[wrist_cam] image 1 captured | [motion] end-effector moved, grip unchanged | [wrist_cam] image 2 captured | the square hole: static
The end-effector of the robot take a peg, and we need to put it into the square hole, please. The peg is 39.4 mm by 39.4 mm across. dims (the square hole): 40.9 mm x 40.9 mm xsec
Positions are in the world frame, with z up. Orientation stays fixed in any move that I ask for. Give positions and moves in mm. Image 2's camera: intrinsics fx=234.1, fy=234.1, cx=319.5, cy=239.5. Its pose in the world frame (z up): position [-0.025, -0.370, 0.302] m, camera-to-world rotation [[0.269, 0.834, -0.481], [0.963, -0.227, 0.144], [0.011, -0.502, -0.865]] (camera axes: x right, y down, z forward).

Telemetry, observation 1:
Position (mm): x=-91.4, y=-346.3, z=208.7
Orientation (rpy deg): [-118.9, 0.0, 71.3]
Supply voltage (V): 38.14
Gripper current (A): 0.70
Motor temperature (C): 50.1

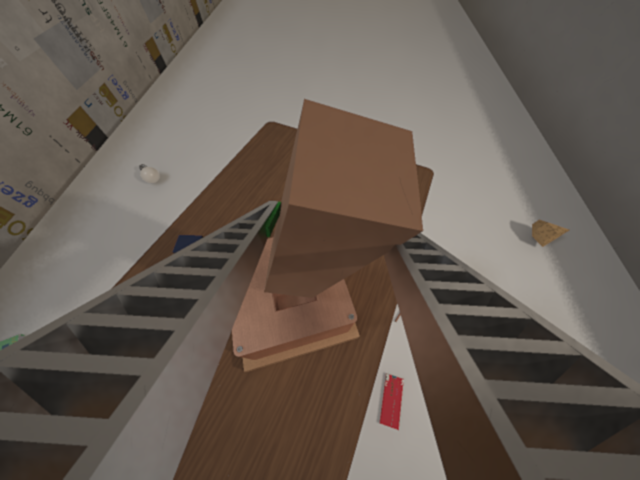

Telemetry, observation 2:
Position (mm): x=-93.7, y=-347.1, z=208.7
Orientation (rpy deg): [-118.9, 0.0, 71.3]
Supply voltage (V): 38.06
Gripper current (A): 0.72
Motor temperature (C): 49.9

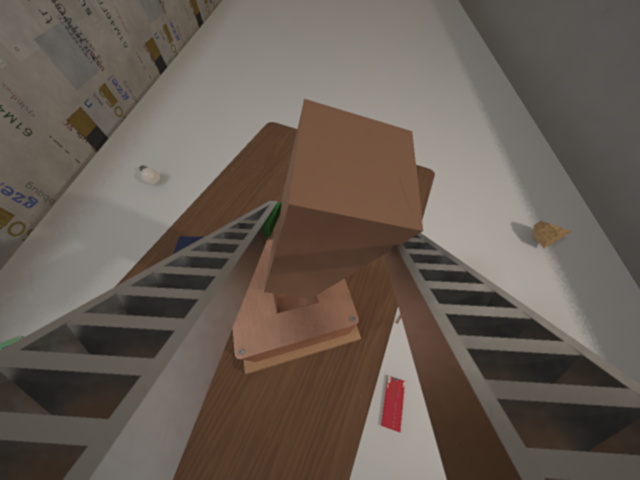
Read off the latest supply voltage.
38.06 V
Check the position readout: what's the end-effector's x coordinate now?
-93.7
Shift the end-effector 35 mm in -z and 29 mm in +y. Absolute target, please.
x=-93.7, y=-318.1, z=173.7
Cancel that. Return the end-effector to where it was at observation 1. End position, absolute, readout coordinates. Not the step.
x=-91.4, y=-346.3, z=208.7
